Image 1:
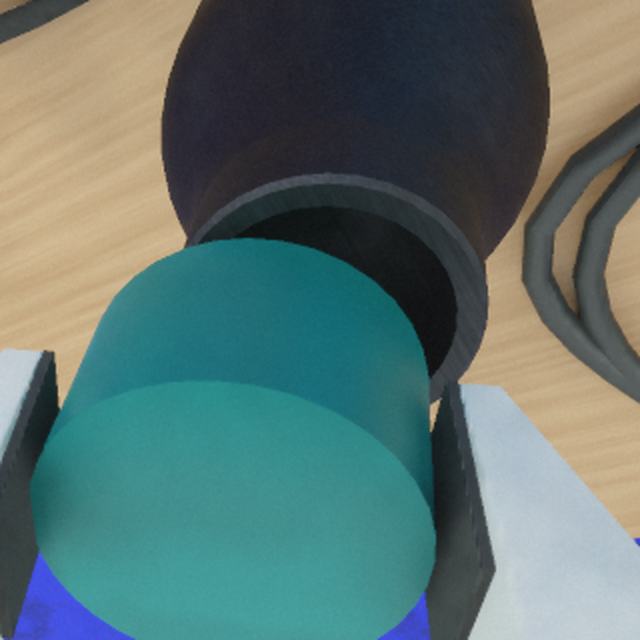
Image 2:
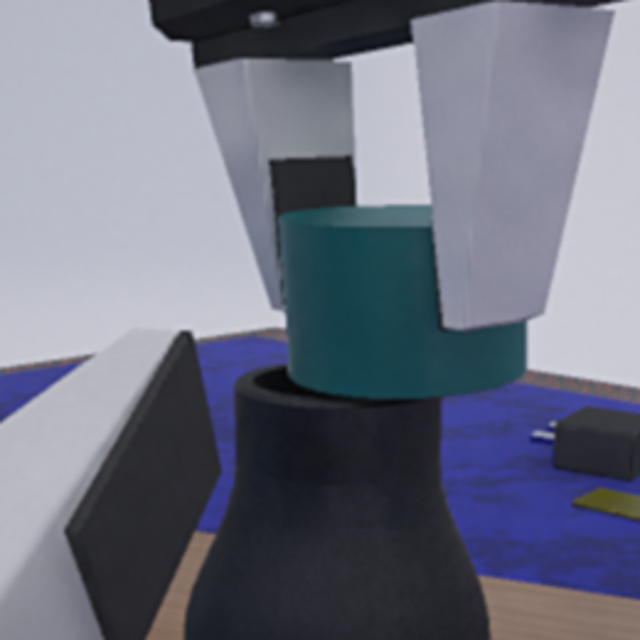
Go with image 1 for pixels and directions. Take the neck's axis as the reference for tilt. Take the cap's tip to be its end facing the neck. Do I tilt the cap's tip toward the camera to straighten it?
Yes.

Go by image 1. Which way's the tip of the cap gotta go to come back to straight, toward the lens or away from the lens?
Toward

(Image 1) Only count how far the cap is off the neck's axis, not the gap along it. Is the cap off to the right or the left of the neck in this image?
The left

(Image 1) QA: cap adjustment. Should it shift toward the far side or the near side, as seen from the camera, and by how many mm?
Near side, 9.9 mm
